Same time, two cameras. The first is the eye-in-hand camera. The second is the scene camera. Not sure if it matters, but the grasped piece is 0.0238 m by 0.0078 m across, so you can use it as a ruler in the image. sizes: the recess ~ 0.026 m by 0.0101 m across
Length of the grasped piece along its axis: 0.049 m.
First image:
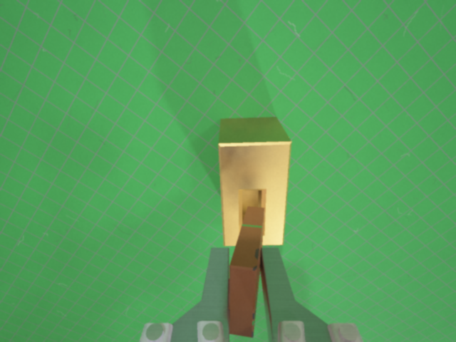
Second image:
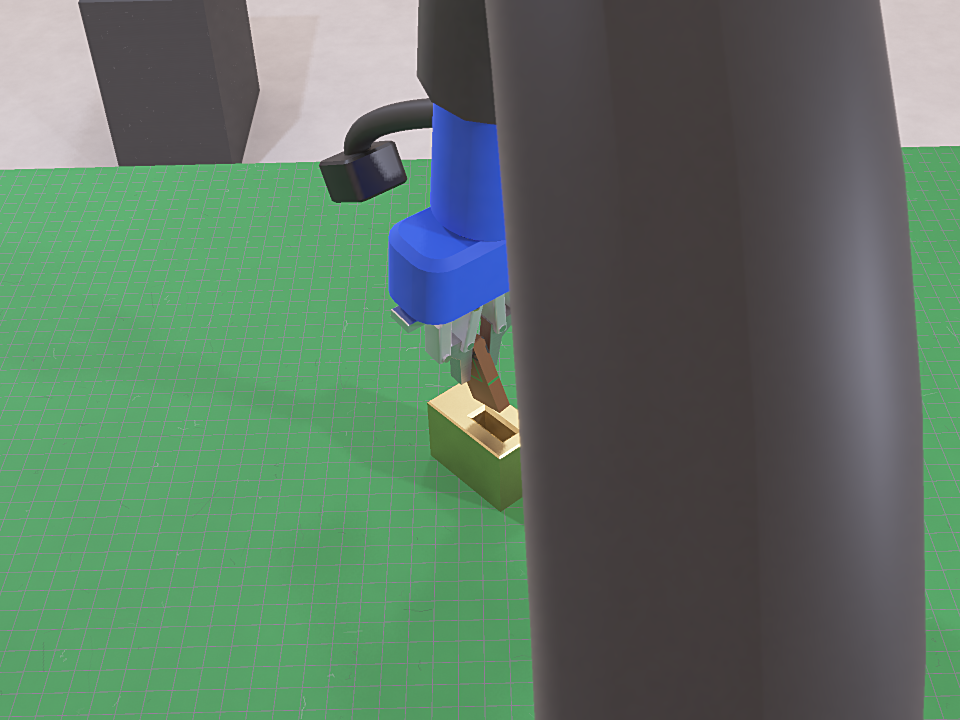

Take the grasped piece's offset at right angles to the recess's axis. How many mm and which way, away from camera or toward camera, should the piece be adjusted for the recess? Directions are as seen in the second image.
1.1 mm toward the camera.
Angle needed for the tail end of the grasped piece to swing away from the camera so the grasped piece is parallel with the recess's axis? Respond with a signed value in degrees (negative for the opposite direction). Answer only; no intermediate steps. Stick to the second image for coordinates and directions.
-3.8
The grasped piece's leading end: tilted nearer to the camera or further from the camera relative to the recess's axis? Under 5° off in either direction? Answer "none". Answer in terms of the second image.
none
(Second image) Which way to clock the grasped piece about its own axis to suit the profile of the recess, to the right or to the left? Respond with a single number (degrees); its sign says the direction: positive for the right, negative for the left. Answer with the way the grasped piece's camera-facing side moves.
1.8
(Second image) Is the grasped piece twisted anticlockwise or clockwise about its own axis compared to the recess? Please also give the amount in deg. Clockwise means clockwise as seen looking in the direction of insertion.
clockwise, 1.8°
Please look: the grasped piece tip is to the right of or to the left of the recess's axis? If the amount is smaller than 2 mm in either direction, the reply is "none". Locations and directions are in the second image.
none
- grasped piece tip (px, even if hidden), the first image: (254, 230)
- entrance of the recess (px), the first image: (252, 213)
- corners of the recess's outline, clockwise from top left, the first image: (242, 192), (262, 192), (261, 233), (242, 233)
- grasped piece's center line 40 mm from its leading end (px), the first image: (245, 284)
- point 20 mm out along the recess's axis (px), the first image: (255, 239)
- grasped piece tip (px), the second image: (491, 402)
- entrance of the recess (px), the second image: (493, 423)
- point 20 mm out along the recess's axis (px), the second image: (493, 396)
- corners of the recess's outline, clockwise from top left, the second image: (471, 415), (484, 407), (516, 430), (502, 439)
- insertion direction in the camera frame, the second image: [0.02, 0.75, 0.66]
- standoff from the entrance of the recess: 15.1 mm
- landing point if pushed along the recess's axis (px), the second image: (492, 421)
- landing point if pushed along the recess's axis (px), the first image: (252, 211)
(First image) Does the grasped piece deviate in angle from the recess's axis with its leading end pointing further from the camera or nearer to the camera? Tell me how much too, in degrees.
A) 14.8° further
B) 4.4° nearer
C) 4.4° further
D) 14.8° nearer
A
